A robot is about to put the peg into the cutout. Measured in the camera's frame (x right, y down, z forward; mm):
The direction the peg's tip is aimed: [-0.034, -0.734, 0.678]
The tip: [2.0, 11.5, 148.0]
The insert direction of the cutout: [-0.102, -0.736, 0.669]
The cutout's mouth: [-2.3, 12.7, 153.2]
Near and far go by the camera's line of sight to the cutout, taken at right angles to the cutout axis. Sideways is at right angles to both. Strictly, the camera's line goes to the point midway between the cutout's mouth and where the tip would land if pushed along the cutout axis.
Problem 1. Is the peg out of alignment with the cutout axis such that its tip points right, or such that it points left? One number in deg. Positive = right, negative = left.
4
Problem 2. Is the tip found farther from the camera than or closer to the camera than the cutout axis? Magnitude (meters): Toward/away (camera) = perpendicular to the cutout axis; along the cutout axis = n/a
Closer, 0.0044 m
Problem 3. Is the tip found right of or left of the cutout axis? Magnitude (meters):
Right, 0.0043 m
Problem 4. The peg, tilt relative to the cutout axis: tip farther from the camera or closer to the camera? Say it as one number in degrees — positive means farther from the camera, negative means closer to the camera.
1
